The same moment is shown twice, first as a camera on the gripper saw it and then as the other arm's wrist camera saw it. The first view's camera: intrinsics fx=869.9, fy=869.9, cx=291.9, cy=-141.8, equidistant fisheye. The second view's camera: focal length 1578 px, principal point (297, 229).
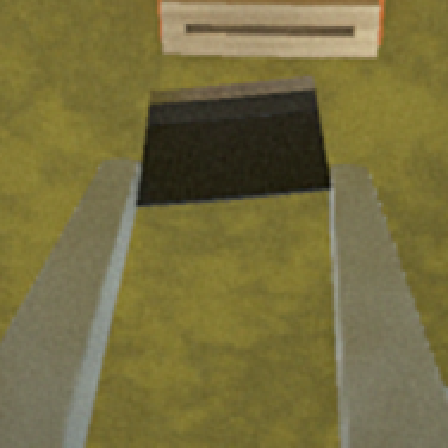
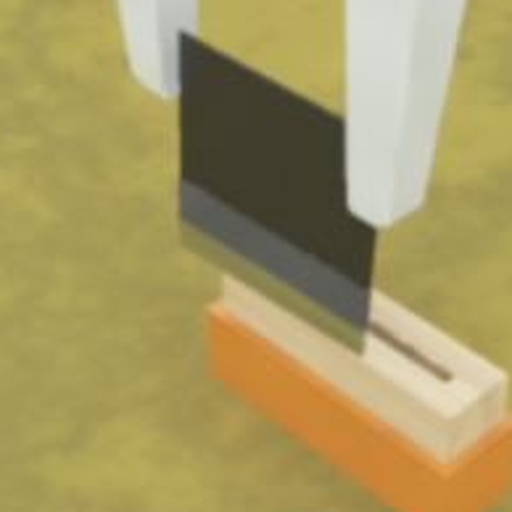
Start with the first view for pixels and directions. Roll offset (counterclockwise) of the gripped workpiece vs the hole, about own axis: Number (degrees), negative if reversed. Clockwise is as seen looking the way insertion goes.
6
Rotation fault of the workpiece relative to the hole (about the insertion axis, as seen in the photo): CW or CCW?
CCW
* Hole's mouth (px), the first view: (269, 31)
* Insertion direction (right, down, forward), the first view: [0.00, -0.29, 0.96]
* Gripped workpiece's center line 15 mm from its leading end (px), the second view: (273, 194)
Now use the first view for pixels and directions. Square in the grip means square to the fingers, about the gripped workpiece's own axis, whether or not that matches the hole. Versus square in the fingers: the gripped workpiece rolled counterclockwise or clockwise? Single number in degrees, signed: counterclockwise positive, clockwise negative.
6
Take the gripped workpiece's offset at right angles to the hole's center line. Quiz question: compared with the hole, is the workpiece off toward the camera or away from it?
Away from it
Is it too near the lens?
No
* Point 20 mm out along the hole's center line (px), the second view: (362, 177)
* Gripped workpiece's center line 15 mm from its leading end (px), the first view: (232, 138)
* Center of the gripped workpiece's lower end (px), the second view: (269, 297)
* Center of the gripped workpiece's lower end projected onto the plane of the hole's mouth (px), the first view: (233, 72)
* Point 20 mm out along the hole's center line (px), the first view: (266, 96)
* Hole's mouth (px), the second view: (359, 318)
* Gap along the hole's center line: 4 mm
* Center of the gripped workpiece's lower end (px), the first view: (231, 86)
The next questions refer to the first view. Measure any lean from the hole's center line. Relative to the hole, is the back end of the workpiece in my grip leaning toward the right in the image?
Yes
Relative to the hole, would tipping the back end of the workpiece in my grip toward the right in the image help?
No
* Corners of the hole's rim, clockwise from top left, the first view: (185, 24), (354, 27), (353, 36), (185, 33)
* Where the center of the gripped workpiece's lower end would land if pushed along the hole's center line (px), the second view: (269, 326)
